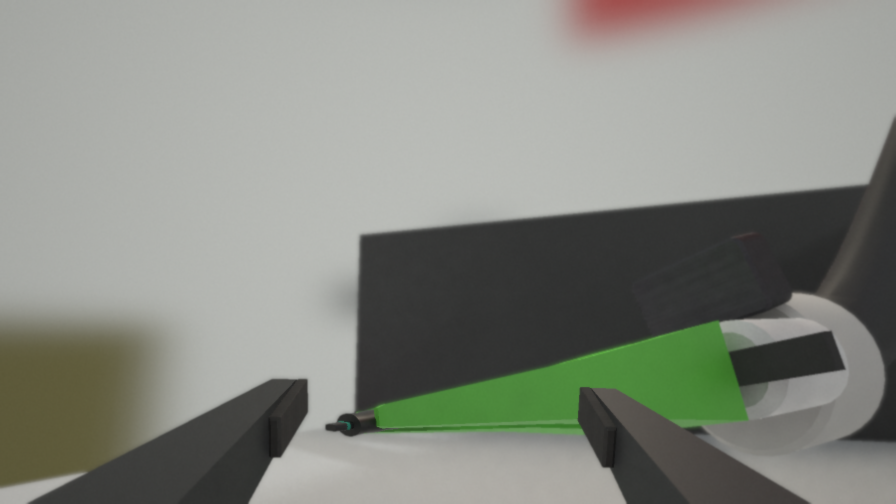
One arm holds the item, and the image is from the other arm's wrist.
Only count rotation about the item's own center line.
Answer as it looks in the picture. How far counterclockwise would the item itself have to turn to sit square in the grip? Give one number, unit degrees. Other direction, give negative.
11
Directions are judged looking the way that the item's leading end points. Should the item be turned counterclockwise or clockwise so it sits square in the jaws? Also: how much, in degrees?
Clockwise, 11°
